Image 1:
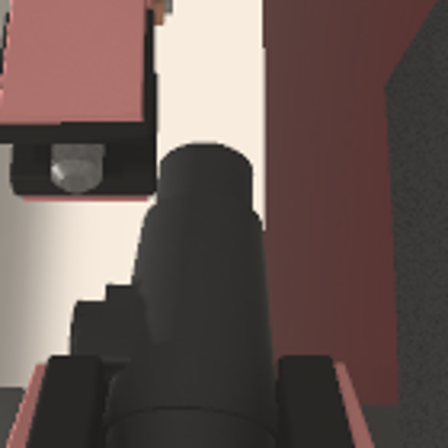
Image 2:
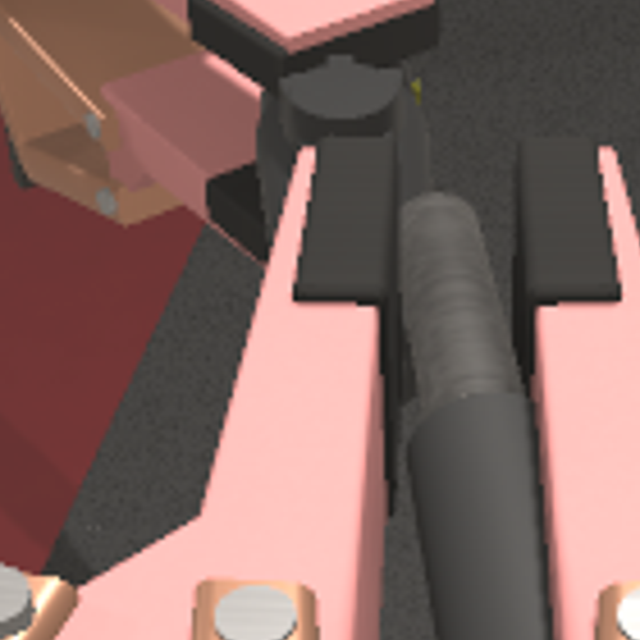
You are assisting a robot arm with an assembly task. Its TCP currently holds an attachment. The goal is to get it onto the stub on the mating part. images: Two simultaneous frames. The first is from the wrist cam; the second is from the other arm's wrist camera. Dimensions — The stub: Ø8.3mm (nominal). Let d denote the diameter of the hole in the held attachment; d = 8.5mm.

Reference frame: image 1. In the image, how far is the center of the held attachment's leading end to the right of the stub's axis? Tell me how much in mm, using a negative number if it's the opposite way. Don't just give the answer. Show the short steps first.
Leading end at (205, 170), stub at (75, 184)
Gap along the axis ≈ 2.9 mm
Pushed straight on, it lands at (205, 156)
Its miss has a component of 129.5 px to the right
Scale that way ≈ 6.36 px/mm
Offset = 129.5 / 6.36 = 20.4 mm
Answer: 20.4
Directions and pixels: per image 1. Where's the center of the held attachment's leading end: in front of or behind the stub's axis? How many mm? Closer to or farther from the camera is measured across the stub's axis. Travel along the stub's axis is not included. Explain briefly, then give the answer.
Image 1: leading end at (205, 170), stub at (75, 184)
Image 2: leading end at (364, 370), stub at (432, 219)
Let g be the gap along the axis, d the offset away from image 1's camera, and s the offset to the right in image 1
s ≈ 20.4 mm
In image 1 it looks -3.8 mm out along the axis: 0.8 g + 0.6 d - 0.05 s = -3.8
In image 2 it looks -10.5 mm across the axis (right is positive): 0.99 d - 0.1 s = -10.5
Solving: g = 2.9 mm, d = -8.5 mm
Answer: In front, 8.5 mm
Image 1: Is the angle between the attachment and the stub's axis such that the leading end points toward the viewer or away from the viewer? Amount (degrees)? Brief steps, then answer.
Leading end at (205, 170)
30 mm back along its center line: (196, 347)
If it were straight, that would be at (208, 345)
The difference has a component of 2.0 px away from the viewer
At about 3.49 px/mm, that's 2.0 / 3.49 = 0.6 mm
Its back end leans asin(0.6 / 30) = 1° that way, so its leading end points toward the viewer
Answer: Toward, 1°
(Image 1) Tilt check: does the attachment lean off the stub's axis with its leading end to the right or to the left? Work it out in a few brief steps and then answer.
Leading end at (205, 170)
30 mm back along its center line: (196, 347)
If it were straight, that would be at (208, 345)
The difference has a component of 11.9 px to the left
At about 7.4 px/mm, that's 11.9 / 7.4 = 1.6 mm
Its back end leans asin(1.6 / 30) = 3° that way, so its leading end points to the right
Answer: Right
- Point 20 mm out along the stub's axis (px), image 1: (66, 290)
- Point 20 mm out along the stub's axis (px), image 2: (409, 117)
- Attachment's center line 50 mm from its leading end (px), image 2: (339, 117)
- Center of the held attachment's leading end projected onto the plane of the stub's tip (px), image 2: (367, 387)
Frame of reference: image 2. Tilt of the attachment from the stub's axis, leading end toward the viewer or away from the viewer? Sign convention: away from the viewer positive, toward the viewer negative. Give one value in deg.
3
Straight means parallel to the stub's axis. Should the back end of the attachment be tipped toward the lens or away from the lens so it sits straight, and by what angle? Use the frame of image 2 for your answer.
Away from the lens, 3°
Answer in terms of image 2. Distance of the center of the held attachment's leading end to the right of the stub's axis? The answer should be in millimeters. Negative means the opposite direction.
-9.3
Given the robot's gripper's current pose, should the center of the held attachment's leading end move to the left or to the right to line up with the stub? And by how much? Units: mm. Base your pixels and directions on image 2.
Right, 9.3 mm
